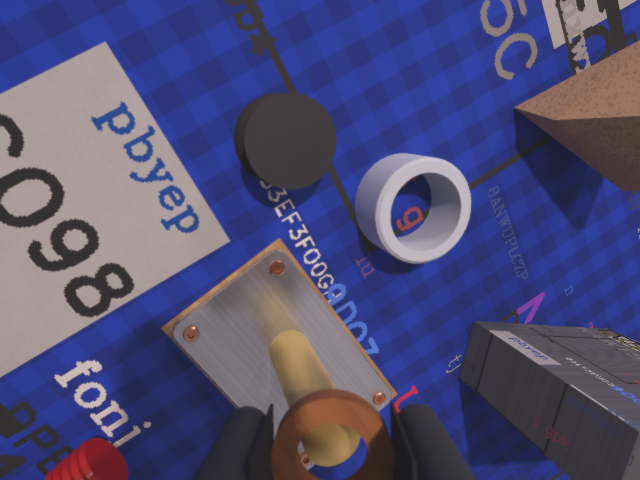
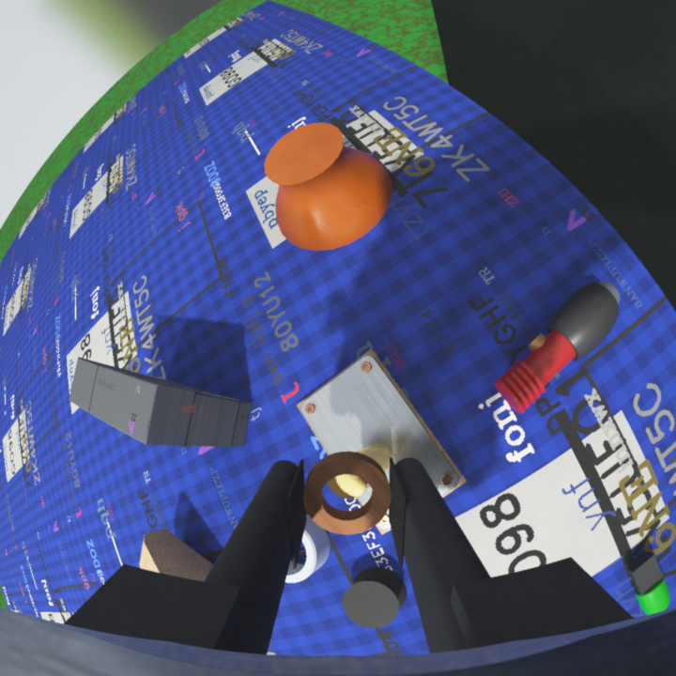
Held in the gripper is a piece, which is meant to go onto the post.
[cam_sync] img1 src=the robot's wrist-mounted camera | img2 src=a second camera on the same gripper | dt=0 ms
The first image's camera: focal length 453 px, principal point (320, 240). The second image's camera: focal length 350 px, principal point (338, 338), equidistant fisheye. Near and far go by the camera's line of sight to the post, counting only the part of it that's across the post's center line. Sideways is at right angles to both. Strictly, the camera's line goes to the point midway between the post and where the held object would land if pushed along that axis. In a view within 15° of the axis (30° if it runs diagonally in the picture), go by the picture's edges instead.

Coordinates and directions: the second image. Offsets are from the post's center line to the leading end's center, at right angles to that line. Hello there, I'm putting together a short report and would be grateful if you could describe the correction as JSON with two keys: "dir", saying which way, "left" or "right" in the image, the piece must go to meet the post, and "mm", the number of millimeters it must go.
{"dir": "left", "mm": 1.8}
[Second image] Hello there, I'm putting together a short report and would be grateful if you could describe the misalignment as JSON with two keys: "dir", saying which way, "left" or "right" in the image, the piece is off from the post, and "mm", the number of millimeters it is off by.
{"dir": "right", "mm": 1.8}
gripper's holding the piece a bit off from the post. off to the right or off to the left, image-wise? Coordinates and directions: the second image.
to the right
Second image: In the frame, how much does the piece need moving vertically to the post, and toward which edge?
2.6 mm, toward the top edge
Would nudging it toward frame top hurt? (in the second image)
No
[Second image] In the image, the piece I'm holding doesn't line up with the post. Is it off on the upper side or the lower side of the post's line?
lower
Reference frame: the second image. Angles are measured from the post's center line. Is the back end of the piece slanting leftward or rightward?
It slants rightward.
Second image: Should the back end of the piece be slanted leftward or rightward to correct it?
It should be slanted leftward.
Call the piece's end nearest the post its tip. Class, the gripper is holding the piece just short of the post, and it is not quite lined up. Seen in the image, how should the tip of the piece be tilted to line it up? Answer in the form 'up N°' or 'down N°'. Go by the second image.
down 12°
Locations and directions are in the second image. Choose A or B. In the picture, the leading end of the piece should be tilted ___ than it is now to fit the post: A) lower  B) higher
A
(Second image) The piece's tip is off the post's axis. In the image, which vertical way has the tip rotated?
Up
